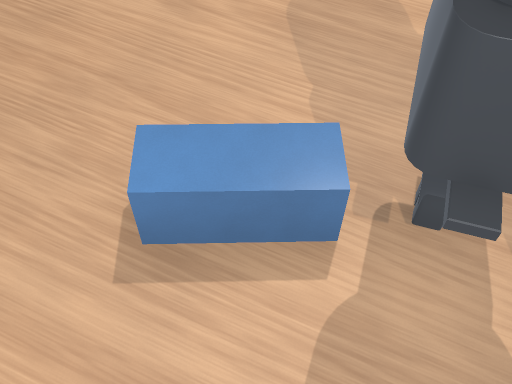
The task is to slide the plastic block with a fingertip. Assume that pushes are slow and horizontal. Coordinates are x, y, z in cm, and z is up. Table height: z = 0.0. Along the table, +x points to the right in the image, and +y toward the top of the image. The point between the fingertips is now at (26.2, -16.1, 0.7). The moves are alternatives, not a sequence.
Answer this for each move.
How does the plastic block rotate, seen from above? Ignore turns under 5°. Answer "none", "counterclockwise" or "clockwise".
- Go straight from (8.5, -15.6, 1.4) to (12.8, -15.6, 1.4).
none
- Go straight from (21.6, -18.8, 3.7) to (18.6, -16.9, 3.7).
counterclockwise
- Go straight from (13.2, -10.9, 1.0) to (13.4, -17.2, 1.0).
counterclockwise
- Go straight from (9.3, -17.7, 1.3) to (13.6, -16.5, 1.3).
none
